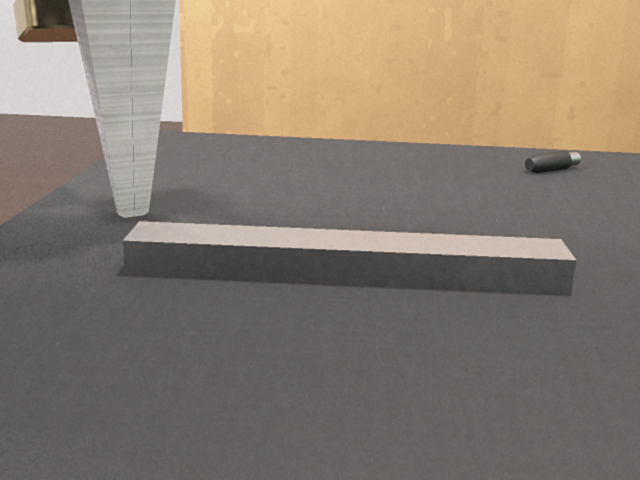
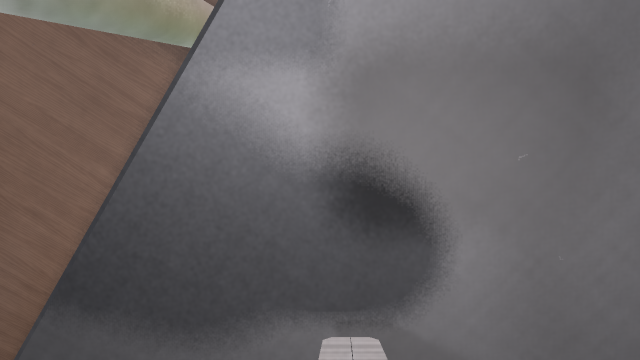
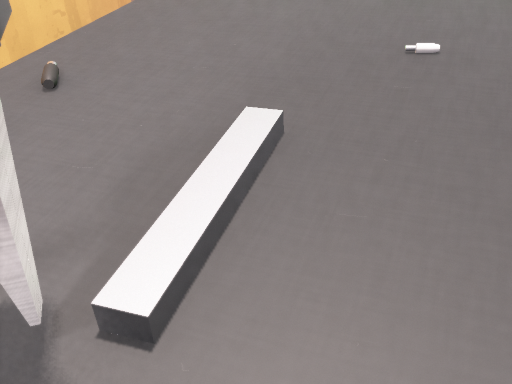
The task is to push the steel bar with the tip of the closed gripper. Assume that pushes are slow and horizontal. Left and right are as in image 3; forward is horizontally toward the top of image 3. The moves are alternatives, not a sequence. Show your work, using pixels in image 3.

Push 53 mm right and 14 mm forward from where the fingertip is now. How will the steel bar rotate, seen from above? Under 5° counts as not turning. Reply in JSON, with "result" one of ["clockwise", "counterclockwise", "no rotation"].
Center of mass: (211, 196)
Path: (37, 315) to (151, 289)
Looking along the push, its line passes 77 mm right of the center of mass.
Pushing on the right turns it counterclockwise.
Answer: {"result": "counterclockwise"}

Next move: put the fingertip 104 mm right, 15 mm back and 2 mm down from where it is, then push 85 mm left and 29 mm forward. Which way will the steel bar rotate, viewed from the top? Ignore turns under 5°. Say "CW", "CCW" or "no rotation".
Center of mass: (211, 196)
Path: (254, 335) to (84, 296)
Looking along the push, its line passes 101 mm left of the center of mass.
Pushing on the left turns it clockwise.
Answer: CW

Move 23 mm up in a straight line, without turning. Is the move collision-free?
Path of the gripper's tip: (37, 315) to (23, 280)
Height above the table: 14 mm to 36 mm
Nothing is in the way.
Answer: Yes.
